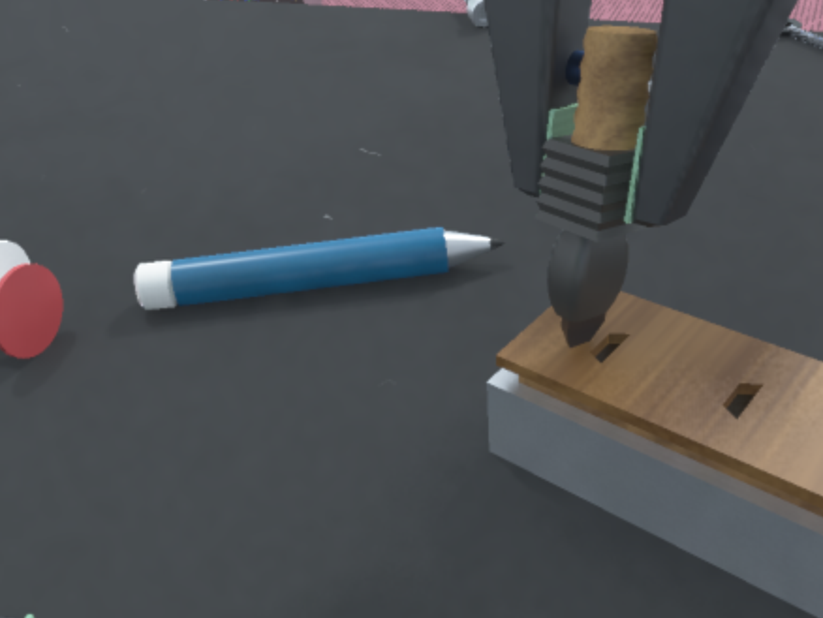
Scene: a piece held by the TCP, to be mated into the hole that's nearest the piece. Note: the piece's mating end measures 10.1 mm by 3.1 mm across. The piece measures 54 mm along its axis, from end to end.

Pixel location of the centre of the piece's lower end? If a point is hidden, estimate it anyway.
[577, 343]
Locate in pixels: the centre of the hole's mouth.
[607, 345]
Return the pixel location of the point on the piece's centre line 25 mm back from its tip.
[596, 211]
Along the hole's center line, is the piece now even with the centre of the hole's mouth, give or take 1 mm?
Yes
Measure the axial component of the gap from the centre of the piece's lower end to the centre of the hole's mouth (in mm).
1
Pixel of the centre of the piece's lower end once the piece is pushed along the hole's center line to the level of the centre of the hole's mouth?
[576, 345]
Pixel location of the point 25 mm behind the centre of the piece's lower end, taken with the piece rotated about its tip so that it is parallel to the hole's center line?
[582, 224]
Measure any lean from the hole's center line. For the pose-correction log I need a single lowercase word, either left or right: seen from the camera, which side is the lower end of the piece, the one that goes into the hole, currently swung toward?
left
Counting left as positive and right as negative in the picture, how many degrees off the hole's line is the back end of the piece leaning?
-5°
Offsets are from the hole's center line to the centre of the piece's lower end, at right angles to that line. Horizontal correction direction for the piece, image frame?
right
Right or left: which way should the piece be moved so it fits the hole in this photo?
right
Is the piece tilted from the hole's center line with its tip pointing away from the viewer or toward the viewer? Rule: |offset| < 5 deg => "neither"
Toward
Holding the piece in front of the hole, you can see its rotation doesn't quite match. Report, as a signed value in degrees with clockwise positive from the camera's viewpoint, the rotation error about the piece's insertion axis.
+11 degrees
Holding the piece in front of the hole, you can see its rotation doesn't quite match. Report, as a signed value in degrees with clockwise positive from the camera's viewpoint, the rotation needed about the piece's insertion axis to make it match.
-11 degrees
